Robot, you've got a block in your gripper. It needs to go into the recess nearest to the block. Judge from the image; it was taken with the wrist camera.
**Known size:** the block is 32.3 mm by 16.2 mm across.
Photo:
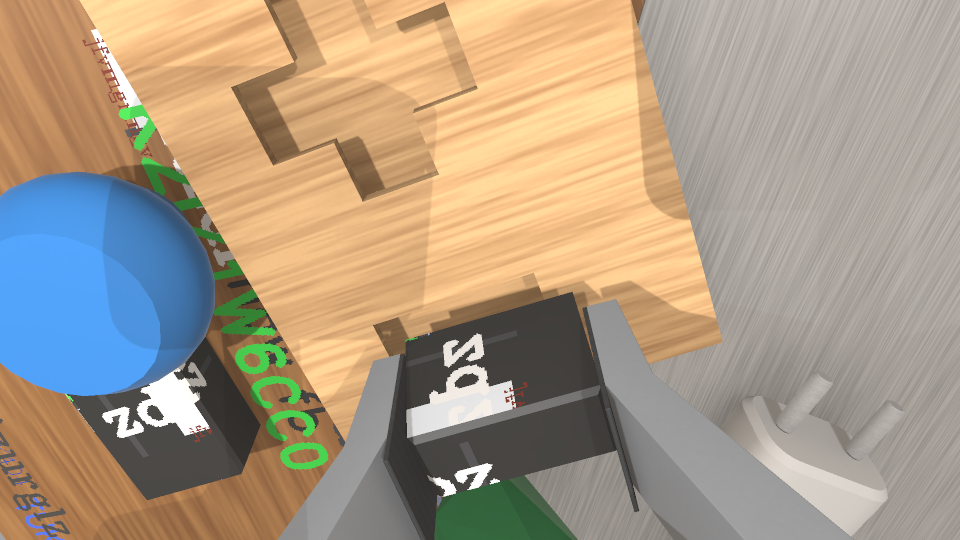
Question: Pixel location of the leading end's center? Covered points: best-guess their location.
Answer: (499, 343)
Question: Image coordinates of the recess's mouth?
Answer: (468, 335)
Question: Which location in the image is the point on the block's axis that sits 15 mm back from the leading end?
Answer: (508, 399)
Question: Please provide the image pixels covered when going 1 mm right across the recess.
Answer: 4.9
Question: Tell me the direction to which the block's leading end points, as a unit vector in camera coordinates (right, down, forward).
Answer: [-0.09, -0.59, 0.81]
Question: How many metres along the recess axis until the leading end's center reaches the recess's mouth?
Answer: 0.0080 m
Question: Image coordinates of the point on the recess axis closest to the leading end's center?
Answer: (467, 358)
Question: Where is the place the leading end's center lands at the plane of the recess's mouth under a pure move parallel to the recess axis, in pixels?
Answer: (498, 321)
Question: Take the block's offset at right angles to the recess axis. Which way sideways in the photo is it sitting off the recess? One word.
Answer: right
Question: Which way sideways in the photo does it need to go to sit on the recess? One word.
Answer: left
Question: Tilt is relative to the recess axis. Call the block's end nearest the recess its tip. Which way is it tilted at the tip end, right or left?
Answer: left
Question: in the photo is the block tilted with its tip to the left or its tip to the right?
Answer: left
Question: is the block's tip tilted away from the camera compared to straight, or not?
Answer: no
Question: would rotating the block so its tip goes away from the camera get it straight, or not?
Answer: yes
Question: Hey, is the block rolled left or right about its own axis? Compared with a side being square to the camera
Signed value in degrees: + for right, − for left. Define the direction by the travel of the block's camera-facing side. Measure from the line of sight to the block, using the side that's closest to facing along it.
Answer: -9
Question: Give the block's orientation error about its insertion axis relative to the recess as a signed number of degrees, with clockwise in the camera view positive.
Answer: 4°
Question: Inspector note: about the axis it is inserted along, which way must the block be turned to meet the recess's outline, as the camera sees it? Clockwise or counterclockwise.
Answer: counterclockwise
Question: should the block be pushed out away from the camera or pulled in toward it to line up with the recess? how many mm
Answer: pushed out away from the camera, 3.4 mm
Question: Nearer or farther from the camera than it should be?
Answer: nearer
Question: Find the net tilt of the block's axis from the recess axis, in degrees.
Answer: 9
